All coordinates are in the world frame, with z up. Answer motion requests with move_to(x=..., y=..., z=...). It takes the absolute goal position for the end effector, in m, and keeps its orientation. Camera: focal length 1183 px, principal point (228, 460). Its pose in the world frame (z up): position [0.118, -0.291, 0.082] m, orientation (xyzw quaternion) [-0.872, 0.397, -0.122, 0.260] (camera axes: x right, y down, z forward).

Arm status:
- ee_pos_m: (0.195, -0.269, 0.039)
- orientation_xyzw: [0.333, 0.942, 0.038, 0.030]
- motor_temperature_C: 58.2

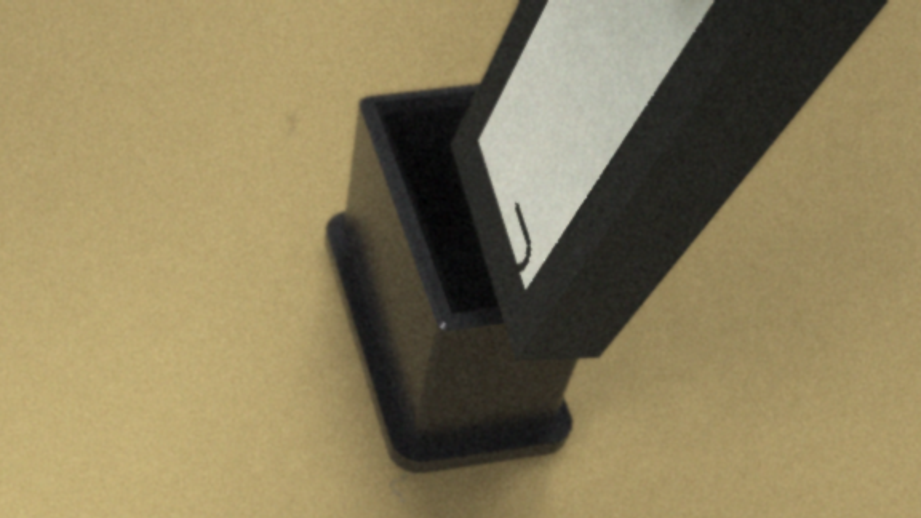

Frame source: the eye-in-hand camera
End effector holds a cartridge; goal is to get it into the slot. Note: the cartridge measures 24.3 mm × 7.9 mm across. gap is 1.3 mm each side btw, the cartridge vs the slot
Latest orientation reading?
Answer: [0.333, 0.942, 0.038, 0.030]

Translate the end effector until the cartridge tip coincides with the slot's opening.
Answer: move_to(x=0.200, y=-0.261, z=0.037)
